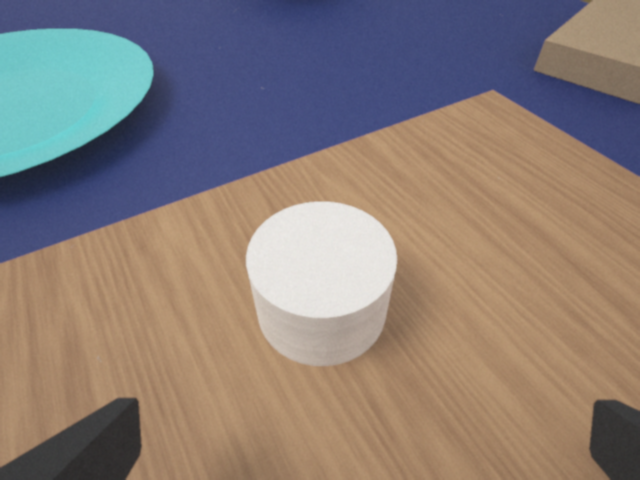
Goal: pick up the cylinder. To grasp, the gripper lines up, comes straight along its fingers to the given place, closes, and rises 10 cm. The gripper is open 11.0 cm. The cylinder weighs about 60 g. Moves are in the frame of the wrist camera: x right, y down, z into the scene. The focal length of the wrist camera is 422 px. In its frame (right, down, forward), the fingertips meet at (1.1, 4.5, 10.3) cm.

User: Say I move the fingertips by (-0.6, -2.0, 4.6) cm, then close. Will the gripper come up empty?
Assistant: No

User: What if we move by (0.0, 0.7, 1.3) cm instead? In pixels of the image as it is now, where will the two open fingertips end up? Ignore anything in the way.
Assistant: (161, 427) and (559, 429)

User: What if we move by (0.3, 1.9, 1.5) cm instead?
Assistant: (173, 469) and (567, 471)
